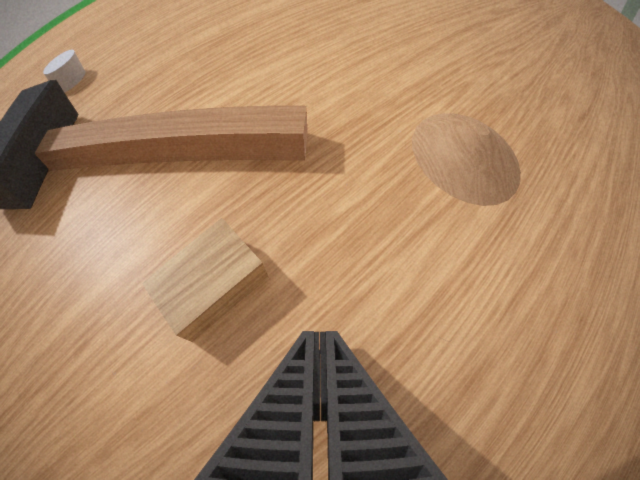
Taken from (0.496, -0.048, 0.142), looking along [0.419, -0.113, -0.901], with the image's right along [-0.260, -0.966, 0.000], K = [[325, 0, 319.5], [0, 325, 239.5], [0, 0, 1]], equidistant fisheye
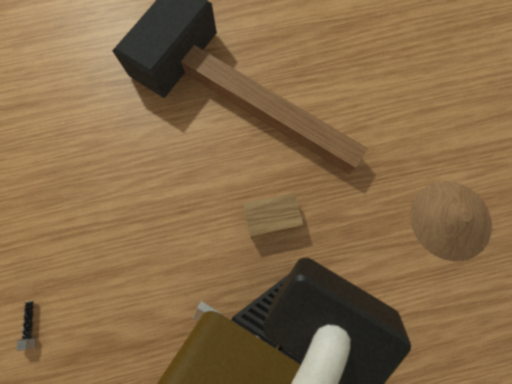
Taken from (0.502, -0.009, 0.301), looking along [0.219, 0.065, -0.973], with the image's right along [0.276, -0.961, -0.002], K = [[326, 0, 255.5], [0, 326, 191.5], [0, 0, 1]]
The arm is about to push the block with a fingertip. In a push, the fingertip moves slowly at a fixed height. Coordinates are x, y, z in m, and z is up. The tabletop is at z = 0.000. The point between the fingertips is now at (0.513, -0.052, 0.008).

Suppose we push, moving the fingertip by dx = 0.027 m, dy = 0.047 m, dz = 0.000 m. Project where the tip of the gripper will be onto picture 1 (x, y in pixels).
(201, 305)

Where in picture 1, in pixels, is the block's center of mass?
(205, 280)

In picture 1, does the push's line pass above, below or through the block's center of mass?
Below it

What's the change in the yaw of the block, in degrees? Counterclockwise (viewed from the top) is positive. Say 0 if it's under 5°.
-29
